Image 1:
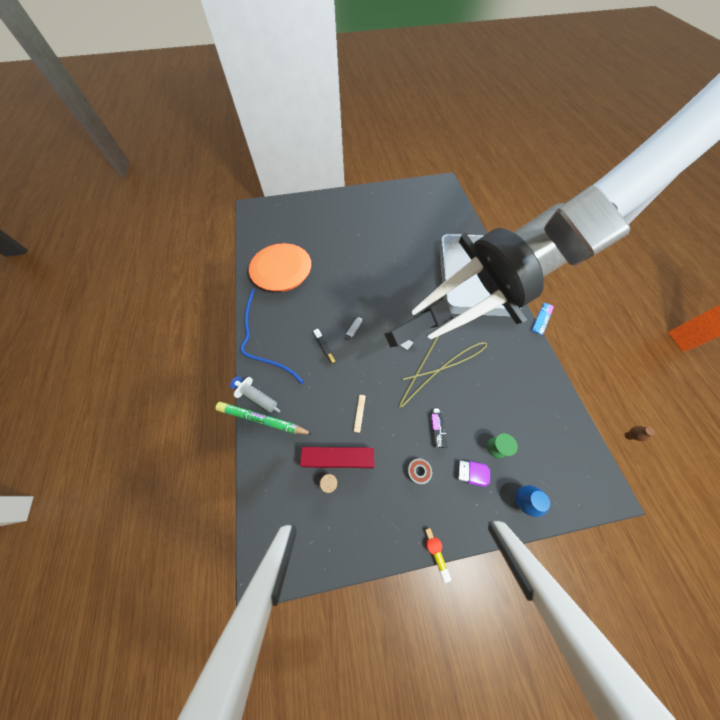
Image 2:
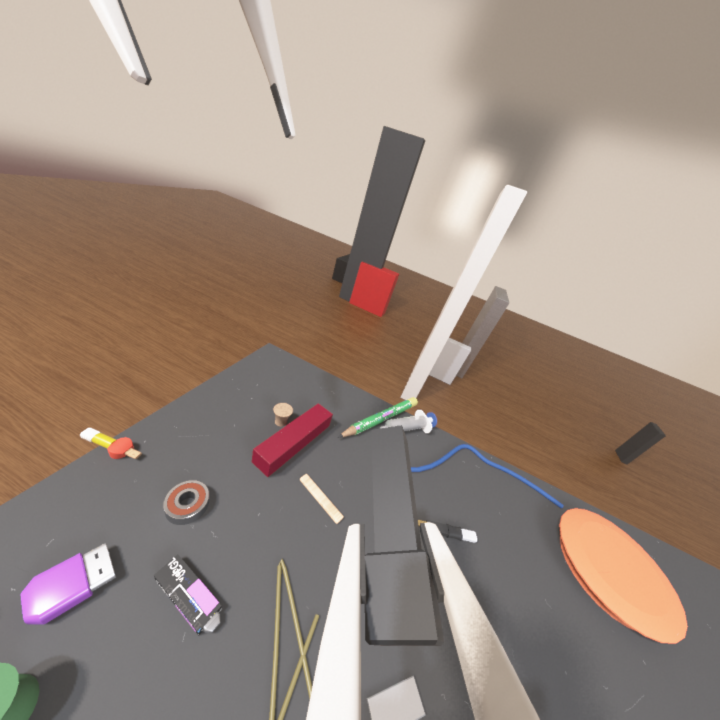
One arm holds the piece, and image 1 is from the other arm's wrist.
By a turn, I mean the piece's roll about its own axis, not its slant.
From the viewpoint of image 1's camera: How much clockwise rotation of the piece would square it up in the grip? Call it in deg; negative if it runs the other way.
-15.7
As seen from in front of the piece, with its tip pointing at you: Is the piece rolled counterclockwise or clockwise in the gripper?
Clockwise
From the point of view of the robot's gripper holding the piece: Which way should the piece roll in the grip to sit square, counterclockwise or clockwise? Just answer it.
Clockwise
